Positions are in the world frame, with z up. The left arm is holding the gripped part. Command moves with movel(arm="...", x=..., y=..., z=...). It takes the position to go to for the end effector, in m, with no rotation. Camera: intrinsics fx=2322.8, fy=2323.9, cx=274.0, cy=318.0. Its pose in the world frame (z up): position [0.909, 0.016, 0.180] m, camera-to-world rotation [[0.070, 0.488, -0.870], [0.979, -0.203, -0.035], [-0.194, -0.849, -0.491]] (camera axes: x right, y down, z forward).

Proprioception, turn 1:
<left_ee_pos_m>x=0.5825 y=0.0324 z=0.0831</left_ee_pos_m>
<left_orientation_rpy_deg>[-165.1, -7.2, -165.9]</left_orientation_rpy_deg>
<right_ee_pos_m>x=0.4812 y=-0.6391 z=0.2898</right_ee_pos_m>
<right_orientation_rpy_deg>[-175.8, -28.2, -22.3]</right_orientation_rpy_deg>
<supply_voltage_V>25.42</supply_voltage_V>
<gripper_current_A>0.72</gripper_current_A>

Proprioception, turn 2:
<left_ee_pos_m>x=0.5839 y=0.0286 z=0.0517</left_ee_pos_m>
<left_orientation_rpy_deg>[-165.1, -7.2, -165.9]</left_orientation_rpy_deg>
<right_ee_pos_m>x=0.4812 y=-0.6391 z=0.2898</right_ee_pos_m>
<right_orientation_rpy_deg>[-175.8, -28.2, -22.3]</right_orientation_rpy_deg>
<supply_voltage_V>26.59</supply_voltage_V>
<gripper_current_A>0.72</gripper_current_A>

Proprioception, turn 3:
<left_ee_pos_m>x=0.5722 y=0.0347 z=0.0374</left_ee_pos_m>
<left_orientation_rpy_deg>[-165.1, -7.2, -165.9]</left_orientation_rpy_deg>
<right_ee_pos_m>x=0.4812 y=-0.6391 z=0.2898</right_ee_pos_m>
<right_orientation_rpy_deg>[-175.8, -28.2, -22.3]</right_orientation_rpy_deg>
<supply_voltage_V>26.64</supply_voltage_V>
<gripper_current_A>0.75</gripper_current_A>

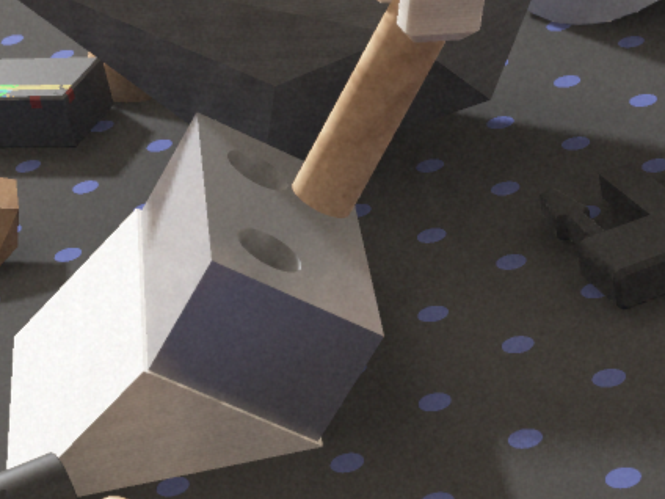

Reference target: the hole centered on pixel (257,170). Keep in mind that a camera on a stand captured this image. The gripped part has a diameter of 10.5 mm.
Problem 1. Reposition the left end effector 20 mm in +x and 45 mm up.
movel(arm="left", x=0.5922, y=0.0347, z=0.0824)
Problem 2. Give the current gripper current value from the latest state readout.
0.75 A
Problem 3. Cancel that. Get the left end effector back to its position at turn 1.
movel(arm="left", x=0.5825, y=0.0324, z=0.0831)
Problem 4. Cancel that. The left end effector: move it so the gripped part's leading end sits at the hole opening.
movel(arm="left", x=0.5465, y=0.0248, z=0.0325)
